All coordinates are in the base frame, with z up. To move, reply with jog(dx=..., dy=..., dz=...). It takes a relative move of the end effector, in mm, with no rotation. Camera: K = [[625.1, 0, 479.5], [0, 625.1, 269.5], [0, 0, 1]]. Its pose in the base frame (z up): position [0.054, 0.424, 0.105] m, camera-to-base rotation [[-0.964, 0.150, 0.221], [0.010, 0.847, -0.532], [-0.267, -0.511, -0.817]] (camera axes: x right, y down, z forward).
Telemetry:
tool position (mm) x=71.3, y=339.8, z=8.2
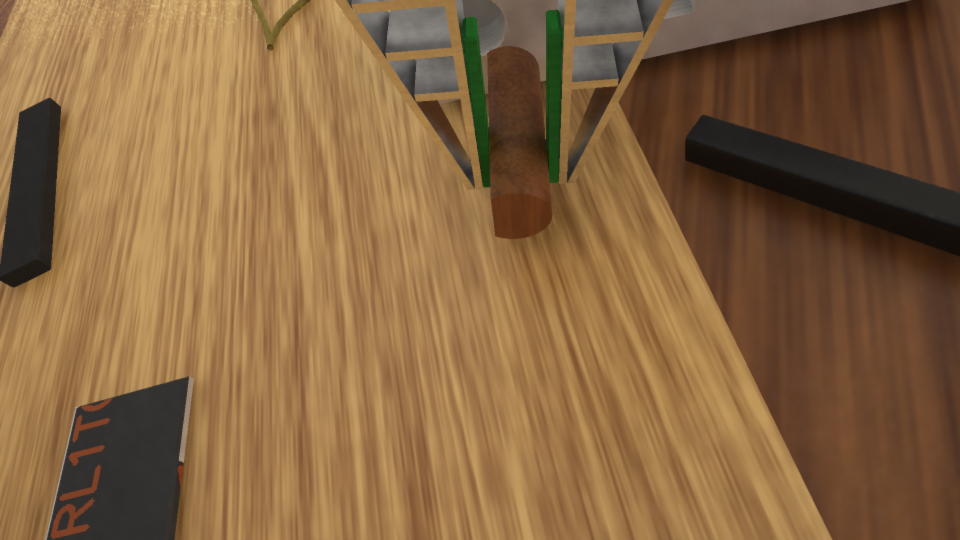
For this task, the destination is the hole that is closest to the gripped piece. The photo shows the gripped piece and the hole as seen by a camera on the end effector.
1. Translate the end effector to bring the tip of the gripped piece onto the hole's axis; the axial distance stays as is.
jog(dx=6.2, dy=0.0, dz=7.5)
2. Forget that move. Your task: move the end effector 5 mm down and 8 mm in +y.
jog(dx=0.0, dy=8.0, dz=-5.0)
